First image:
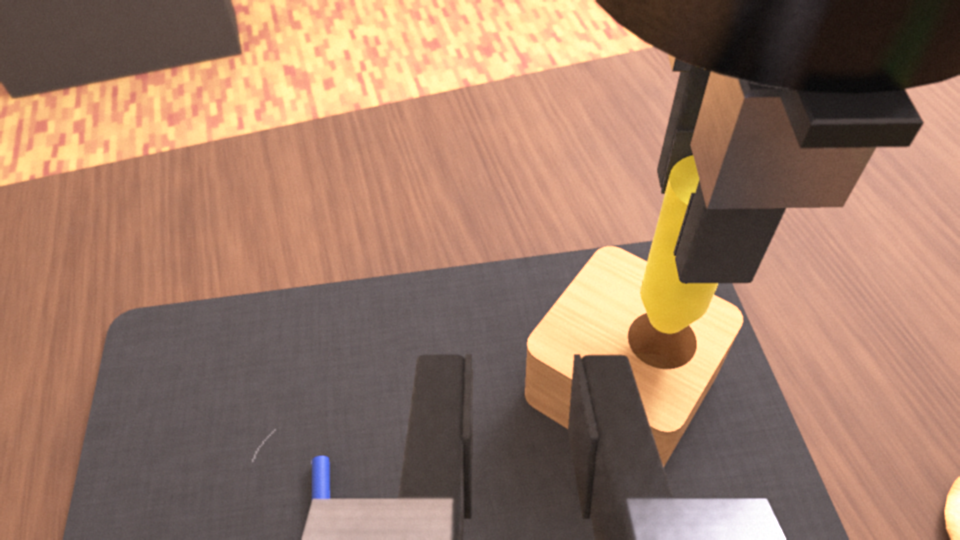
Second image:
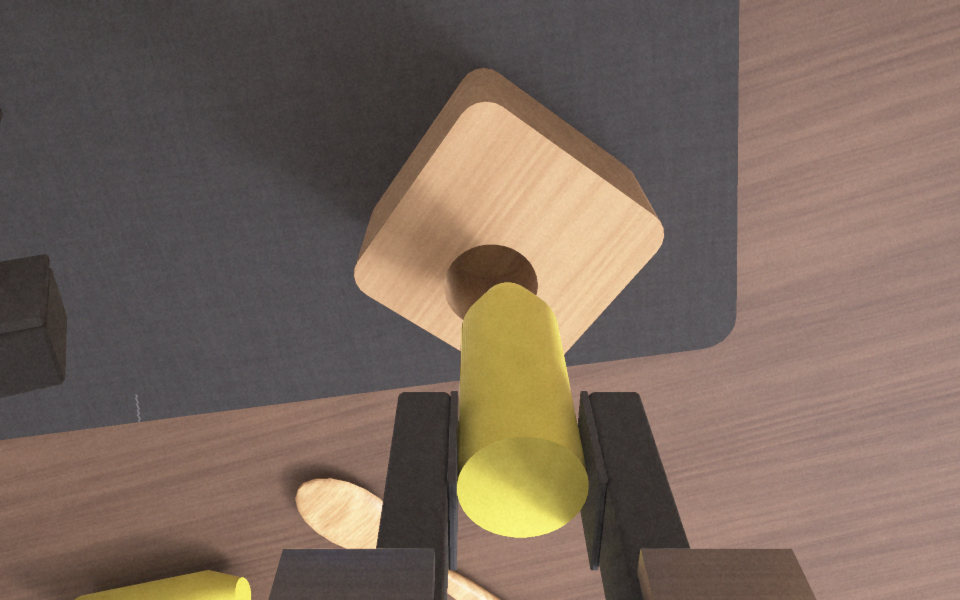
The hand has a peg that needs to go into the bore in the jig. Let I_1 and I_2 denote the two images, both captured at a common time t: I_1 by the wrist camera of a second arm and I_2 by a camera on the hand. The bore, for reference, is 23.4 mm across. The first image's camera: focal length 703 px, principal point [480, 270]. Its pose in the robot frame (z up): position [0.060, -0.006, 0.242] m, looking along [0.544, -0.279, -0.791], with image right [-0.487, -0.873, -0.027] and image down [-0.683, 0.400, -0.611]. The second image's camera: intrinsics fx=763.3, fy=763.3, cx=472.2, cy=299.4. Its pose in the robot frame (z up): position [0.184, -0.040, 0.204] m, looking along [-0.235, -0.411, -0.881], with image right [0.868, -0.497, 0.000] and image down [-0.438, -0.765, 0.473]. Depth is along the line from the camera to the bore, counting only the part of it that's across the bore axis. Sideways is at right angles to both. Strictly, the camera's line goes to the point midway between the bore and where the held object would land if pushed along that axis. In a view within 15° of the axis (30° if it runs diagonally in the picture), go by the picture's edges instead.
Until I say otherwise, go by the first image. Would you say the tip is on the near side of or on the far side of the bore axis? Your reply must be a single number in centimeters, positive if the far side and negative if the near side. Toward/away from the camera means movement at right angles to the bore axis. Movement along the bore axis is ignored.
+0.39

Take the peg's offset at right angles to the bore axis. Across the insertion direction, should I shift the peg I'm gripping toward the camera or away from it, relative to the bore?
I should shift it toward the camera.

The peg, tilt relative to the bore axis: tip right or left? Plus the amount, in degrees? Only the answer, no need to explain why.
0.0 degrees
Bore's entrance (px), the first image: [662, 339]
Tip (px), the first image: [667, 318]
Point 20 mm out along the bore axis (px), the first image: [673, 305]
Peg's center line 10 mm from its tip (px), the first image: [672, 301]
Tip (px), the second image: [507, 304]
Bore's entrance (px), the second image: [490, 287]
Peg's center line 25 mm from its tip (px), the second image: [512, 361]
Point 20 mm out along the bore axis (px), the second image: [492, 328]
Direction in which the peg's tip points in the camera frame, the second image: [0.00, -0.47, 0.88]
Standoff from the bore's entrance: 0.73 cm
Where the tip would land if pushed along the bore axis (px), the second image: [506, 290]
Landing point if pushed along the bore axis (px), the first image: [663, 330]

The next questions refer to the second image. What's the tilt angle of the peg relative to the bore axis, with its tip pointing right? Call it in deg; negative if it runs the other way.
0.0

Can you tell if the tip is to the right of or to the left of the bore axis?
Right

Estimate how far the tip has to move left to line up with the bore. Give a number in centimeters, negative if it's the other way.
+0.37
